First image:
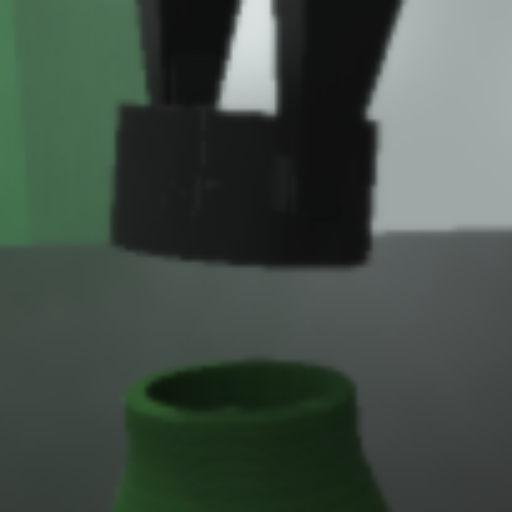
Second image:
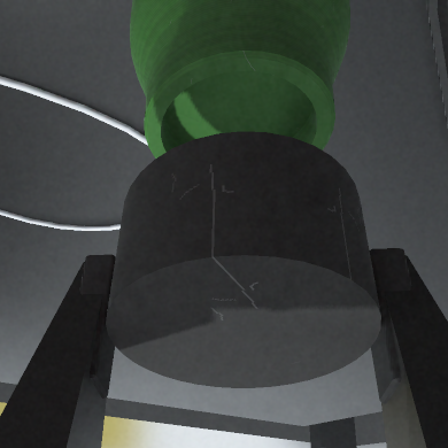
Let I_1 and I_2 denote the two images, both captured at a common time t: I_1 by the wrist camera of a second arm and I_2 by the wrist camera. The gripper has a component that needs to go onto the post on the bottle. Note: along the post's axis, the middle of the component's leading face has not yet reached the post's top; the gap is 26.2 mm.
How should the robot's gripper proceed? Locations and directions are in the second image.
Swing the component's rear end 9° to the far side, pivoting on its leading end. Shift the component 1.6 mm to the far side. Then push it straight on.
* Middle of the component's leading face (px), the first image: (237, 251)
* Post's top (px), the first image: (238, 386)
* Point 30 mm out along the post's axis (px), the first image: (228, 232)
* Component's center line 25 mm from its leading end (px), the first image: (246, 121)
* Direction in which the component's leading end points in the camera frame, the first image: [-0.06, 1.00, 0.06]
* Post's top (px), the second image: (237, 135)
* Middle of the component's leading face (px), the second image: (237, 226)
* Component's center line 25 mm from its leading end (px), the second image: (238, 328)
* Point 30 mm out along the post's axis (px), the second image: (237, 245)
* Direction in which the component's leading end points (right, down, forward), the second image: [0.07, -0.86, 0.51]
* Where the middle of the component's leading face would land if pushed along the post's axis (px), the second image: (237, 130)
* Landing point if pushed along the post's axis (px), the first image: (246, 385)
